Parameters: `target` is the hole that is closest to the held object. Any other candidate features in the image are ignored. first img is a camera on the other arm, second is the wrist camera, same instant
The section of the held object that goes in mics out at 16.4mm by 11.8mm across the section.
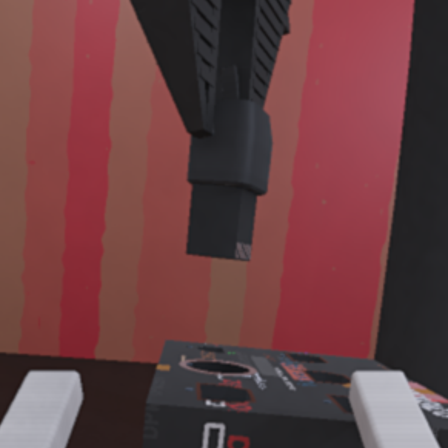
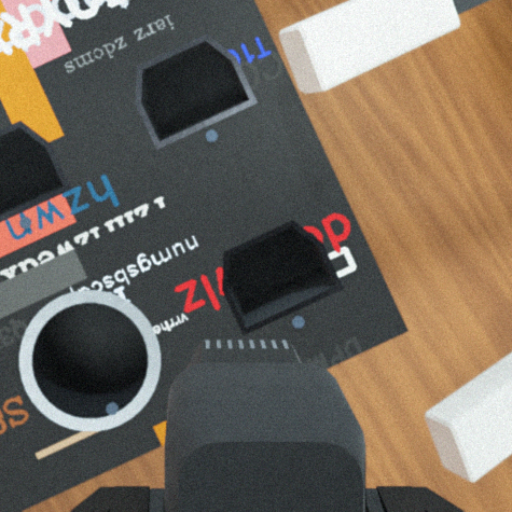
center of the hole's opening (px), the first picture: (225, 393)
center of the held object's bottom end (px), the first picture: (220, 258)
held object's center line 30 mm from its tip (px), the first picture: (233, 132)
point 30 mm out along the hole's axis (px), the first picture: (238, 269)
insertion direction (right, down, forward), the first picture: [-0.10, 0.98, 0.19]
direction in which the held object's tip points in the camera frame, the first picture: [-0.10, 0.98, 0.19]
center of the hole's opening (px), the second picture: (275, 274)
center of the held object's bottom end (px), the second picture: (245, 385)
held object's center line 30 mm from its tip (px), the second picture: (265, 494)
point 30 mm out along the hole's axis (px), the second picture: (298, 321)
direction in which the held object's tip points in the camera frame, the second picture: [0.00, 0.00, 1.00]
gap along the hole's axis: 32.2 mm
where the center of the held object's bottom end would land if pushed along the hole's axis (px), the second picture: (233, 319)
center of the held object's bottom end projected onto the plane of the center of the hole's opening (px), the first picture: (208, 383)

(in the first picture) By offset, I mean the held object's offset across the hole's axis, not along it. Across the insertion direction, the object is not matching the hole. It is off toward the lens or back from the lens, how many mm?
Back from the lens, 9.5 mm.

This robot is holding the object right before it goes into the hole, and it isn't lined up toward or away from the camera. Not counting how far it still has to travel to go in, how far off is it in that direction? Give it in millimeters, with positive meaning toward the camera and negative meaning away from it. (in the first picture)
-9.5 mm

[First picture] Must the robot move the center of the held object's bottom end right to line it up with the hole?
yes

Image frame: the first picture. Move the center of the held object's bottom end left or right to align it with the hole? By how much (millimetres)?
right, 4.6 mm

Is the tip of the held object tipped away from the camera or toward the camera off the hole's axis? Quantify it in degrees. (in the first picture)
0°

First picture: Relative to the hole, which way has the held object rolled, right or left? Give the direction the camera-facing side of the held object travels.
left
